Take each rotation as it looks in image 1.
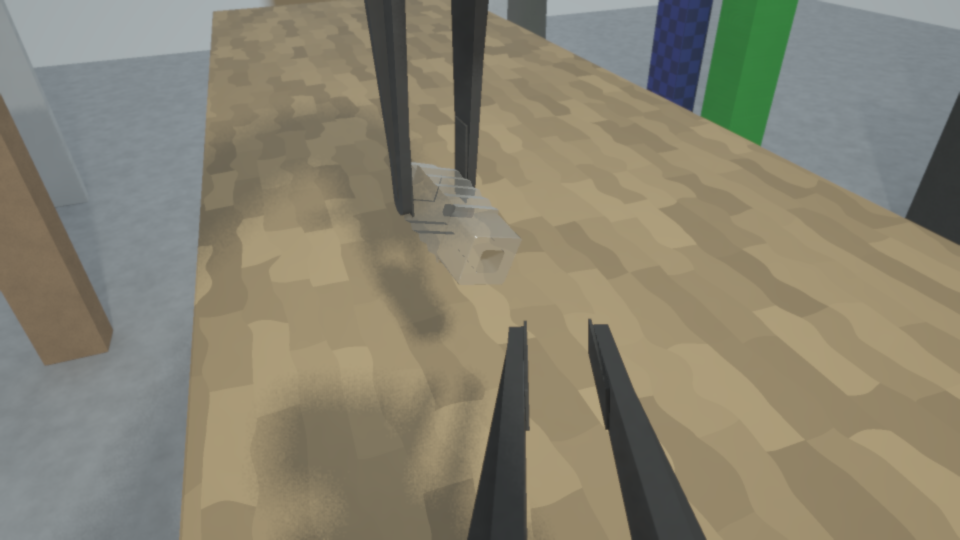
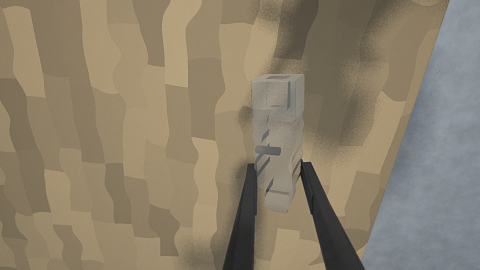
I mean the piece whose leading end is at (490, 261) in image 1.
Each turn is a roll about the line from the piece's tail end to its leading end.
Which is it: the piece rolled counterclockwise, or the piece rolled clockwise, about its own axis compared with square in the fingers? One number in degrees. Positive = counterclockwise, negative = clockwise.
-20

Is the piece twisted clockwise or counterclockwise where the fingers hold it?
clockwise

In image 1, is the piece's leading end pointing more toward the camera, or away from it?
toward
